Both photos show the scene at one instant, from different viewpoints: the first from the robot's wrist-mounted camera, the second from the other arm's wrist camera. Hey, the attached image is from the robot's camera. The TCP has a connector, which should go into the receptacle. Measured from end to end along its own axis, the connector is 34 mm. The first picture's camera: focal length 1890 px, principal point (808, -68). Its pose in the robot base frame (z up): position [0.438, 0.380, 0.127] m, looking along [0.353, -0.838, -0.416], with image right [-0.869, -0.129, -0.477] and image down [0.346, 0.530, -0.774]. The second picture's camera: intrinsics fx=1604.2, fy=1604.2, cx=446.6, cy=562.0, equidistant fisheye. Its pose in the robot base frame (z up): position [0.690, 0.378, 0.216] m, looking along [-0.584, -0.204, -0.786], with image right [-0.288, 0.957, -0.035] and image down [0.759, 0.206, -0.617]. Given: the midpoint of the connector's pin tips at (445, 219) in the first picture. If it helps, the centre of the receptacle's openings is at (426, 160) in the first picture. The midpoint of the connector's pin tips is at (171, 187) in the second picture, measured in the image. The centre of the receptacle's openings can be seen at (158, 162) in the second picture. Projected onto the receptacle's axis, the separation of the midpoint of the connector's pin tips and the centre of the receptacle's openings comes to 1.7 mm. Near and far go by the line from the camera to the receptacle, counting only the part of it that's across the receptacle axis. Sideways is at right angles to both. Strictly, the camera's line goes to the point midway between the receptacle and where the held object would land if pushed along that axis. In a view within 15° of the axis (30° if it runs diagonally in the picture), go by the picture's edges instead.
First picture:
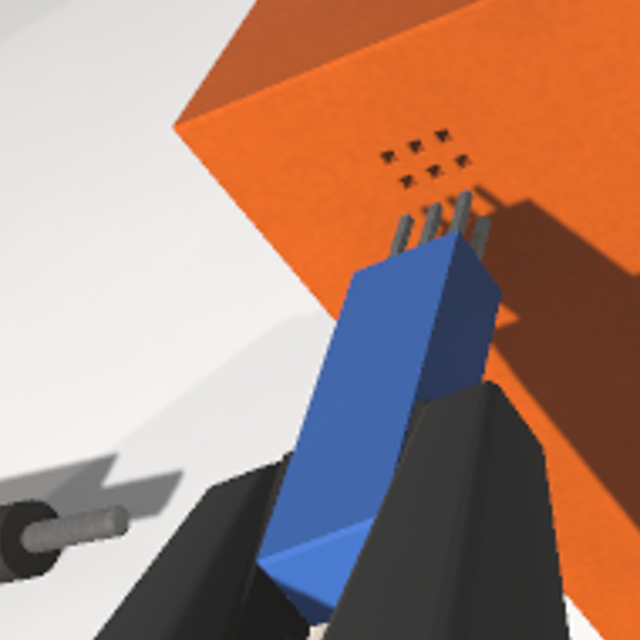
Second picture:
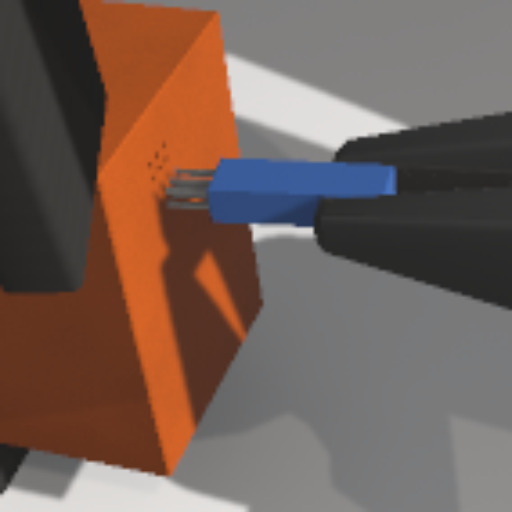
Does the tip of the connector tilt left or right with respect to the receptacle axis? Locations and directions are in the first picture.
Left

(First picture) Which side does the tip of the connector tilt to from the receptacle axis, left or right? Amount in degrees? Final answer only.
Left, 5.0°

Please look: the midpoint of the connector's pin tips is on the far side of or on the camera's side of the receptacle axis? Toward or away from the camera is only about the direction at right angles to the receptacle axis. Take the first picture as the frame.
Far side

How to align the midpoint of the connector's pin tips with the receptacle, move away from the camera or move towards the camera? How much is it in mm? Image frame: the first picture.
Towards, 3.0 mm

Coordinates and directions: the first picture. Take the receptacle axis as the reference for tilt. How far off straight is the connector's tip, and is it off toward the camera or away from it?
6.8°, away from the camera

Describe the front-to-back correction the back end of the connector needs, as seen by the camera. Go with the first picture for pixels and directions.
Leaning away from the camera

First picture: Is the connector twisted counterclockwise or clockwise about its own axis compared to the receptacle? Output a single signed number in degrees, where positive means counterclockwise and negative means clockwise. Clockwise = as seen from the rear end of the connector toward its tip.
-2.8
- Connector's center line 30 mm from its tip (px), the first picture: (361, 520)
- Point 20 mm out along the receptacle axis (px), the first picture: (334, 353)
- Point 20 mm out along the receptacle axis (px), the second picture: (279, 179)
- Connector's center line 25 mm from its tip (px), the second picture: (329, 195)
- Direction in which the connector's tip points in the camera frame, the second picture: [-0.99, -0.09, 0.12]
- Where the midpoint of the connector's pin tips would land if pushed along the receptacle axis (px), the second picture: (161, 186)
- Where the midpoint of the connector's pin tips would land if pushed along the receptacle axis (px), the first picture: (452, 203)

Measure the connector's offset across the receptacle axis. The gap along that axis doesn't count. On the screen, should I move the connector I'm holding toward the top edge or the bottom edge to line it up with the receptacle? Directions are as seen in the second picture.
top
